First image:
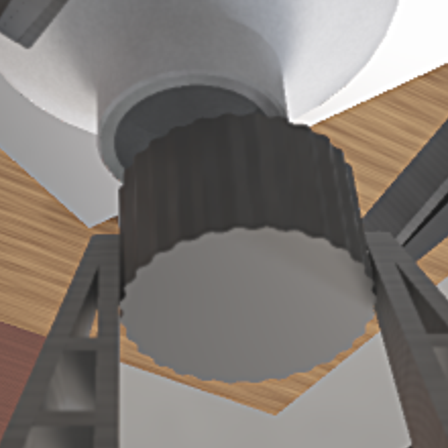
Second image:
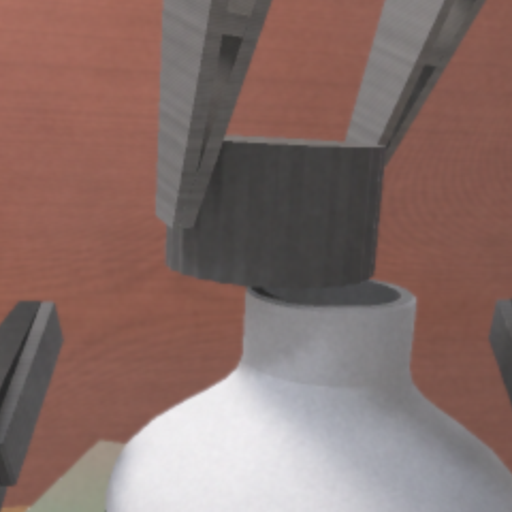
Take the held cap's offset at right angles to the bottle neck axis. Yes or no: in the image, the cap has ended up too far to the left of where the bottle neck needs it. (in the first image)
No

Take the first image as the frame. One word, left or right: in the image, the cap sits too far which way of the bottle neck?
right

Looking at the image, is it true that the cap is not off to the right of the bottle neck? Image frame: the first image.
No

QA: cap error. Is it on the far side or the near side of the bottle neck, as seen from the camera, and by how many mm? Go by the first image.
Far side, 8.7 mm

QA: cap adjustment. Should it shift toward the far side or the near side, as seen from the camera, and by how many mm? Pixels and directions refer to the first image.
Near side, 8.7 mm

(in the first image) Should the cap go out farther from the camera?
No
